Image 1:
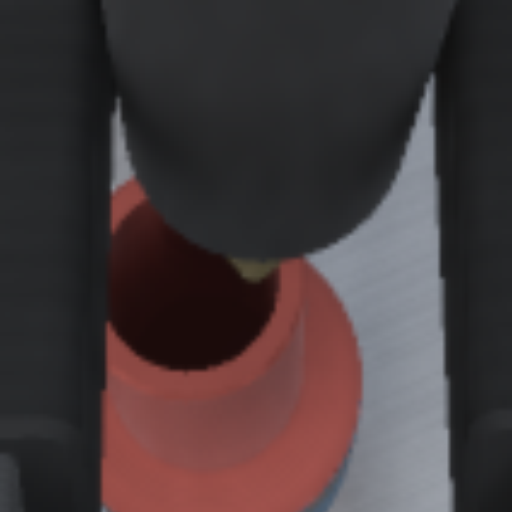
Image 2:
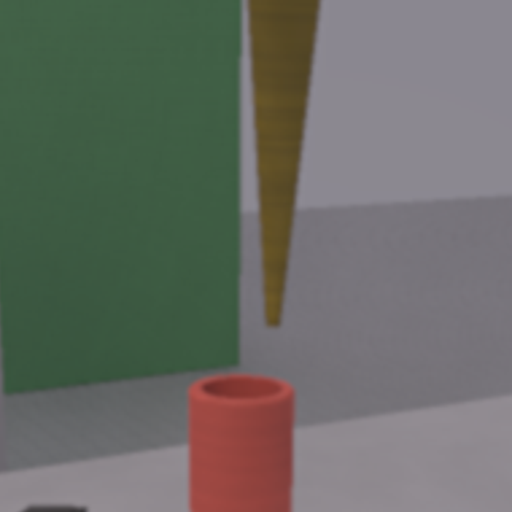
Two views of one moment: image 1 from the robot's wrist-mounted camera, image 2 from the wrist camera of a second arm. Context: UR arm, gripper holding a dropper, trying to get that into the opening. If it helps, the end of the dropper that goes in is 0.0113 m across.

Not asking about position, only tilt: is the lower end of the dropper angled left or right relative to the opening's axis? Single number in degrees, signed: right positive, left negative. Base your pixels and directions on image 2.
-1
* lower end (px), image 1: x=255, y=261
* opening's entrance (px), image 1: x=189, y=278
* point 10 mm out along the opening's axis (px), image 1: x=185, y=256
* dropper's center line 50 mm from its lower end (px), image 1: x=265, y=126
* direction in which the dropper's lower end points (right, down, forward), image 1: [-0.06, 0.33, 0.94]
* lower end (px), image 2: x=272, y=325
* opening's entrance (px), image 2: x=241, y=387
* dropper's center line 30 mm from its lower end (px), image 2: x=280, y=110
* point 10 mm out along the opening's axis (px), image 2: x=242, y=321
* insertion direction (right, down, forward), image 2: [-0.02, 0.93, 0.37]
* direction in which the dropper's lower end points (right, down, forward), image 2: [-0.04, 0.92, 0.38]
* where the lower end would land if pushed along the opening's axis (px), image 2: x=272, y=388
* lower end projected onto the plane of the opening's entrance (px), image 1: x=256, y=282
